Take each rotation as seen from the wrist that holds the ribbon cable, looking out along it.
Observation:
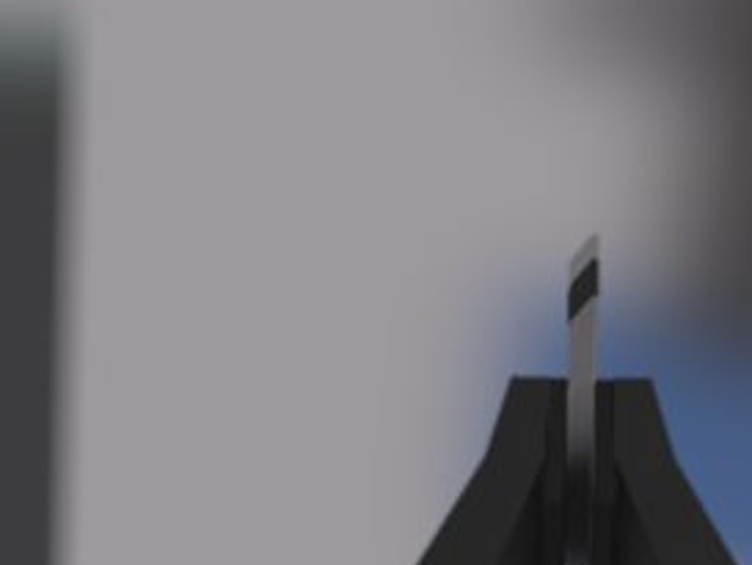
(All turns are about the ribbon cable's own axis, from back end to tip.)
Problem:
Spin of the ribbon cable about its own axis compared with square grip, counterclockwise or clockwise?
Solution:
clockwise
